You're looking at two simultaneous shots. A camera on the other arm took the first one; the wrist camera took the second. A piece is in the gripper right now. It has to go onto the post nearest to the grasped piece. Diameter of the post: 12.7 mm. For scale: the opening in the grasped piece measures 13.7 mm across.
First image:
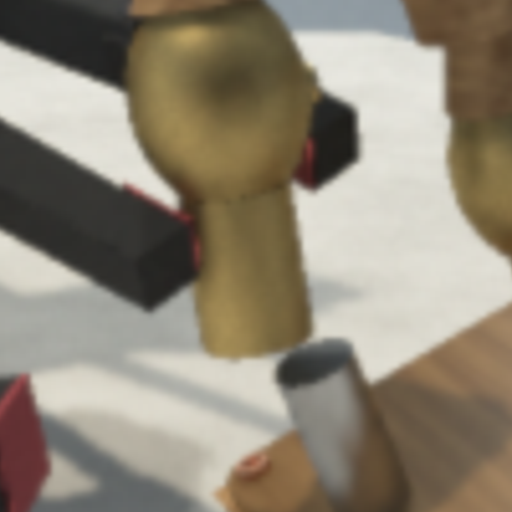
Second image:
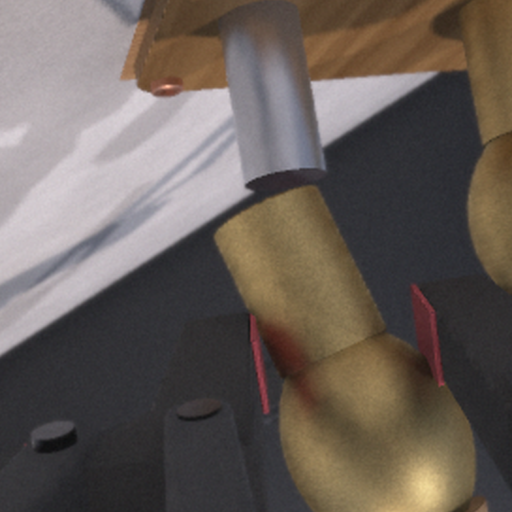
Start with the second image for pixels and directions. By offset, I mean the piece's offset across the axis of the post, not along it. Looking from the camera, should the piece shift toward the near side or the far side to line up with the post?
Far side

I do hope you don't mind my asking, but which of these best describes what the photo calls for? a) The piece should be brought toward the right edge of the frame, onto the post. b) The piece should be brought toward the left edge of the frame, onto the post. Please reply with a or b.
a

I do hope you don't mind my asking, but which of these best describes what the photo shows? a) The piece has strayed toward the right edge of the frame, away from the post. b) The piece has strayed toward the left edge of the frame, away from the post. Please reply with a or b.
b

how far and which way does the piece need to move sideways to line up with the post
3.8 mm right

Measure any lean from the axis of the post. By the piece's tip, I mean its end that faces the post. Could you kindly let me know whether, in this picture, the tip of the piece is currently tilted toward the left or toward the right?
The tip is tilted toward the left.

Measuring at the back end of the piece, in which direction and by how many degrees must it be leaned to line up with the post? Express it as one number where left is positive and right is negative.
+16°
